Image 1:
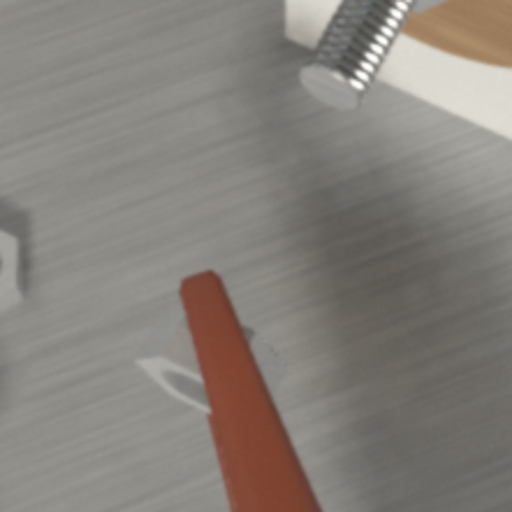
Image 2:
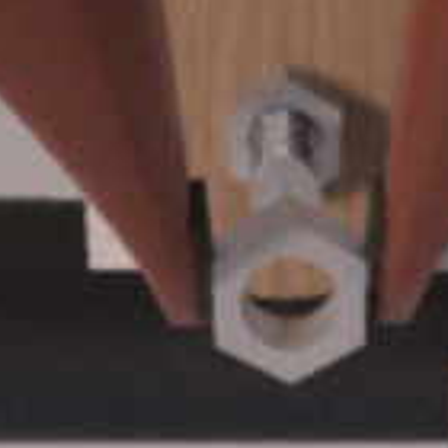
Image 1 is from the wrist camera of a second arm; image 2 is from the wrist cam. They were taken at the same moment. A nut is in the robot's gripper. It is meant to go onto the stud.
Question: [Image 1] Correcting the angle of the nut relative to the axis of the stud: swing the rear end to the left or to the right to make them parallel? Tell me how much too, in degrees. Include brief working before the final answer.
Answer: Leading end at (226,335)
10 mm back along its center line: (190,401)
If it were straight, that would be at (190,401)
The difference has a component of 0.0 px to the right
At about 7.75 px/mm, that's 0.0 / 7.75 = 0.0 mm
Its rear end leans asin(0.0 / 10) = 0° that way
Answer: 0°
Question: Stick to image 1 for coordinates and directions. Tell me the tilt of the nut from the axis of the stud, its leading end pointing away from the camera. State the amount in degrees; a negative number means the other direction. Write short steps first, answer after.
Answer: If it were straight, the nut would be seen about 74° from end-on
It's seen about 74° from end-on
Its rear end leans 74 - 74 = 0°
Answer: 0
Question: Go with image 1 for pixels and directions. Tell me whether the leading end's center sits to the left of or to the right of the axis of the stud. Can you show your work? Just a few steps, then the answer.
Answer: Leading end at (226,335), stud at (329,90)
Gap along the axis ≈ 38.6 mm
Pushed straight on, it lands at (354,102)
Its miss has a component of 27.2 px to the right
Scale that way ≈ 7.09 px/mm
Offset = 27.2 / 7.09 = 3.8 mm
Answer: Right
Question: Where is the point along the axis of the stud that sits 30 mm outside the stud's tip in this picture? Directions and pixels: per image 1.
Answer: (231,267)
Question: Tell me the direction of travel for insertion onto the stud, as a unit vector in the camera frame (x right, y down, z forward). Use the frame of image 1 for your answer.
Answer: [0.45, -0.82, 0.36]
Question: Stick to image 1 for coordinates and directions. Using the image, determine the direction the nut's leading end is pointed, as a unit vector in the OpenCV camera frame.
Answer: [0.45, -0.82, 0.36]
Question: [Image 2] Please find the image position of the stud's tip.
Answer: (285,192)
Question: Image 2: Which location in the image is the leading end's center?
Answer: (289,274)
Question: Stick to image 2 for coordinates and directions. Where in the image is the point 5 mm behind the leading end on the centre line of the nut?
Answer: (289,291)
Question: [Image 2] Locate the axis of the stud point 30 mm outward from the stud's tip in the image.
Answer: (285,277)
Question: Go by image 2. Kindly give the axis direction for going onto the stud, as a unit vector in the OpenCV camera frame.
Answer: [0.00, -0.54, 0.84]
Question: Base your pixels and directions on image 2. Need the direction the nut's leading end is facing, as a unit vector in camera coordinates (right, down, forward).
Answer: [0.00, -0.54, 0.84]
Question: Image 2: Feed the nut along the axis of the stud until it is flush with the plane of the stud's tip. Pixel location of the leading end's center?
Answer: (287,164)
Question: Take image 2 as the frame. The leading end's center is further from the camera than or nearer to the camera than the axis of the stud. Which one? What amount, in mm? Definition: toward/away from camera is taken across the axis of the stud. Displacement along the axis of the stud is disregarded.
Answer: 3.8 mm nearer
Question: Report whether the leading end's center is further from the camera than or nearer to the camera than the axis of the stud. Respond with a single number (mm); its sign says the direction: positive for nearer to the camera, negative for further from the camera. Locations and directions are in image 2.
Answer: 3.8
